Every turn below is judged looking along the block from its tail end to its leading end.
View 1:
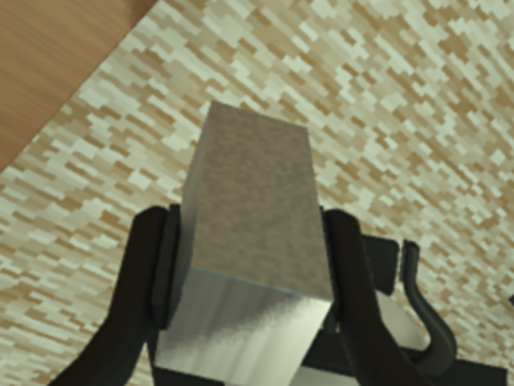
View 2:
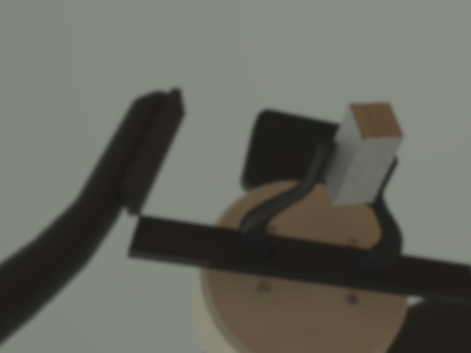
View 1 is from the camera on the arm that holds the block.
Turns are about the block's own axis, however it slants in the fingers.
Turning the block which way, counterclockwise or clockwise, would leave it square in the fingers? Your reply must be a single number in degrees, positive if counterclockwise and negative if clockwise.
+17
